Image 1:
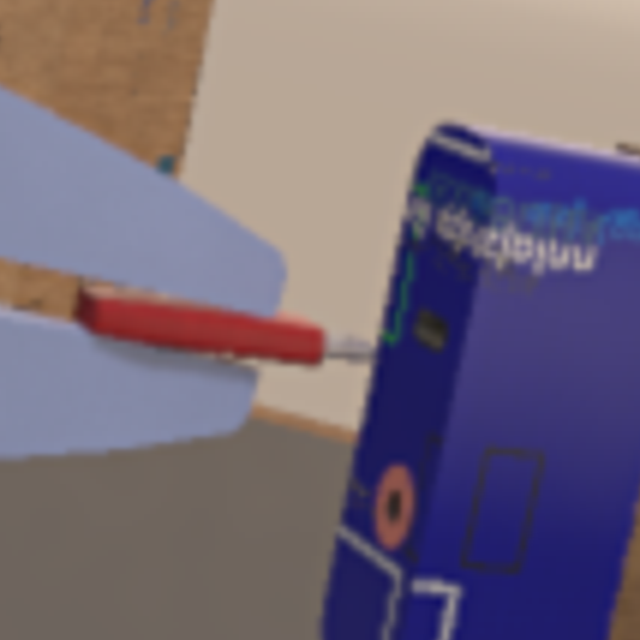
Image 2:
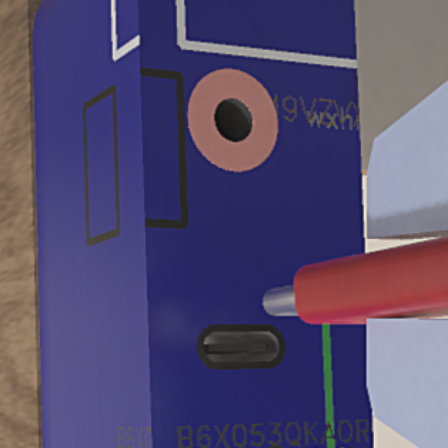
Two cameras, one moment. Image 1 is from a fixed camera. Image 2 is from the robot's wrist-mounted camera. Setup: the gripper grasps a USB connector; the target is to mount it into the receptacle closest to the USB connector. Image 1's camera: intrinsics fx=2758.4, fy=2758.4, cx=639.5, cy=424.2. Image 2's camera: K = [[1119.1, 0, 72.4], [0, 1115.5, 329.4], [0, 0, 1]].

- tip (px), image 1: (361, 348)
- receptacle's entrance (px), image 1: (431, 330)
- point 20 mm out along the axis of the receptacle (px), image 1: (282, 308)
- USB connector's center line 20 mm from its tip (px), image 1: (210, 327)
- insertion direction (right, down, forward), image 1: [0.87, 0.11, 0.49]
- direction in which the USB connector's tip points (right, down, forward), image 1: [0.87, 0.11, 0.49]
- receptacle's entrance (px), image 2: (241, 346)
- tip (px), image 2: (299, 302)
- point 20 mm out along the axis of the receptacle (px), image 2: (368, 333)
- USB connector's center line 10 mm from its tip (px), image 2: (366, 291)
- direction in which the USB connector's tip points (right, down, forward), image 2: [-0.39, 0.07, 0.92]
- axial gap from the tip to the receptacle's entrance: 8 mm
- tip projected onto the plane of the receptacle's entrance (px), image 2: (253, 309)
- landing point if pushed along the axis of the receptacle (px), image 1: (420, 356)
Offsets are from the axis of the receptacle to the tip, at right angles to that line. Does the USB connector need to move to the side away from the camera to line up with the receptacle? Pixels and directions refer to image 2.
No
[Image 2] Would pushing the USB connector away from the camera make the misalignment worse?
Yes
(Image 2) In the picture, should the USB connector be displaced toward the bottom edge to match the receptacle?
Yes
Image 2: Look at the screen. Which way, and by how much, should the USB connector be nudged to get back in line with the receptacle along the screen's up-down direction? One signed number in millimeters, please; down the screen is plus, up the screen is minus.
+4 mm
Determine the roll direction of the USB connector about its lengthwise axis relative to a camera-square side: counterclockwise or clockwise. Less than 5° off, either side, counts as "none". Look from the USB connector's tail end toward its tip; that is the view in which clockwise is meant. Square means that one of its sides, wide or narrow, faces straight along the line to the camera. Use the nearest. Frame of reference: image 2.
clockwise
